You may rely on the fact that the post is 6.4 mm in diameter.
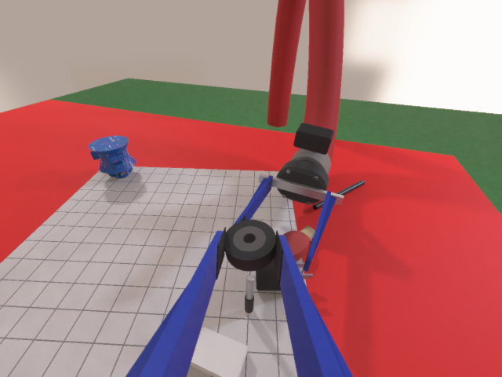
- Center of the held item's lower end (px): (250, 250)
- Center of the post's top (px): (249, 278)
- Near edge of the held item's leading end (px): (250, 272)
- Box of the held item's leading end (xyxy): [226, 231, 276, 272]
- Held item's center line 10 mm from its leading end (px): (249, 239)
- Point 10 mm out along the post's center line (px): (250, 271)
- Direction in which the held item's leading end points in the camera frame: [0.09, 0.78, 0.61]
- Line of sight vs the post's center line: 31°
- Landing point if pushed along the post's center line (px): (249, 291)
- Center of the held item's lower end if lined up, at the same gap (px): (251, 236)
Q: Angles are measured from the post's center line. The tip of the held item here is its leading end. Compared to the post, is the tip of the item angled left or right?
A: Right.
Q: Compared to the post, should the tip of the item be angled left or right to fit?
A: Left.
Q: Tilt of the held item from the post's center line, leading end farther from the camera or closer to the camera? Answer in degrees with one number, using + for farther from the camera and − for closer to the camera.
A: -1
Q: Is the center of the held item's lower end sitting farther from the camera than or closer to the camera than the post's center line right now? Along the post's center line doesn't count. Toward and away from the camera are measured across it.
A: Closer
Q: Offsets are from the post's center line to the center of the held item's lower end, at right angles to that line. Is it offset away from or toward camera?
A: Toward
